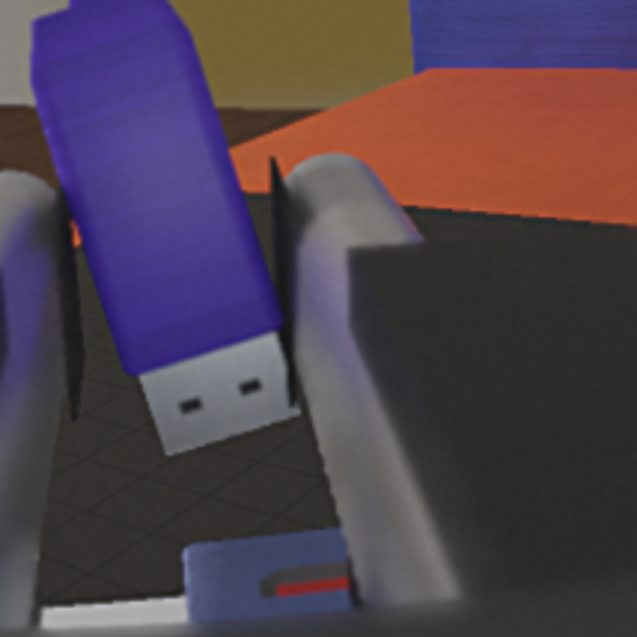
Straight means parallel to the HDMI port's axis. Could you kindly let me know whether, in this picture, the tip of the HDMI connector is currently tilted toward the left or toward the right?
The tip is tilted toward the right.
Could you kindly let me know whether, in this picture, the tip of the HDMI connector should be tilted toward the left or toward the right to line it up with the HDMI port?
The tip should be tilted toward the left.
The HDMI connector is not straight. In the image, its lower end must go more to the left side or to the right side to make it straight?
left
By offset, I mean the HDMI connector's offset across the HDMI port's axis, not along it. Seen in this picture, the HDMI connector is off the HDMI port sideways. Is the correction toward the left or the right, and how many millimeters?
Toward the right, 8.8 mm
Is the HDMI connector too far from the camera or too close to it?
Too far from the camera, by 14.1 mm.
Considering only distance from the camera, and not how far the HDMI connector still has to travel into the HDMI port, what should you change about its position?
Move it closer to the camera
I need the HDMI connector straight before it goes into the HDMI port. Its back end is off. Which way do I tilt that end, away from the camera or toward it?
Toward the camera.
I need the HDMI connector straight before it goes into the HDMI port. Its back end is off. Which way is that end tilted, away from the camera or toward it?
Away from the camera.
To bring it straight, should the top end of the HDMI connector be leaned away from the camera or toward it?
Lean it 11.4 degrees toward the camera.
